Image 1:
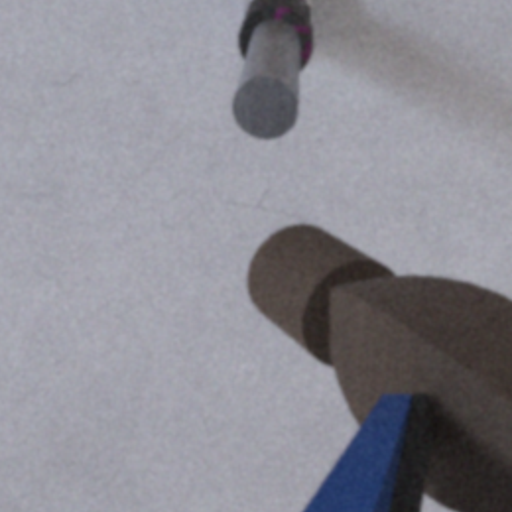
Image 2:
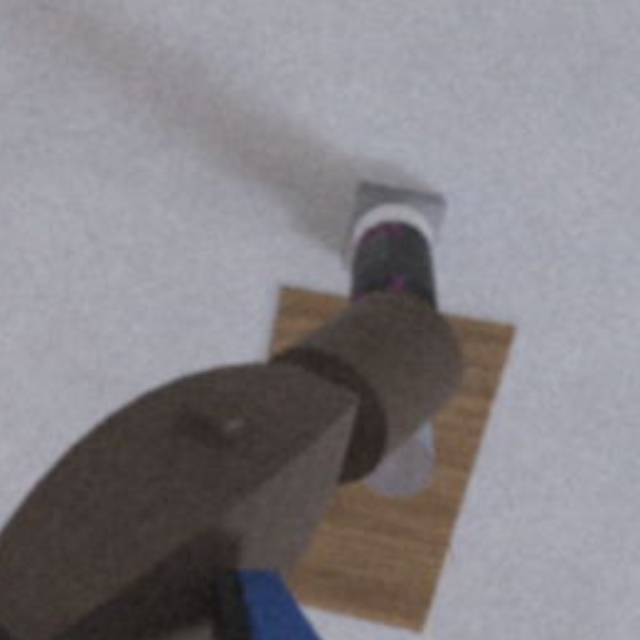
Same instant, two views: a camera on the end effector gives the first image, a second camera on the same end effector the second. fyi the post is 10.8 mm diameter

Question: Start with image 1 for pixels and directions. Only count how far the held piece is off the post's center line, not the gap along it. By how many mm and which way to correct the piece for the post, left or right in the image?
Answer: 6.9 mm left
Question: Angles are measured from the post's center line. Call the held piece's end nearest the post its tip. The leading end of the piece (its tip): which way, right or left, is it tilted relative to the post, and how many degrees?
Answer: Left, 26°
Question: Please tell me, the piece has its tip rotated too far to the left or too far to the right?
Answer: Too far to the left.
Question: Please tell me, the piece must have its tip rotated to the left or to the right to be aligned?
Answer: To the right.
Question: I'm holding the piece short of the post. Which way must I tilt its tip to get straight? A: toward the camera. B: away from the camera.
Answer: A
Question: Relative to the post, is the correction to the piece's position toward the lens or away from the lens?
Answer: Toward the lens
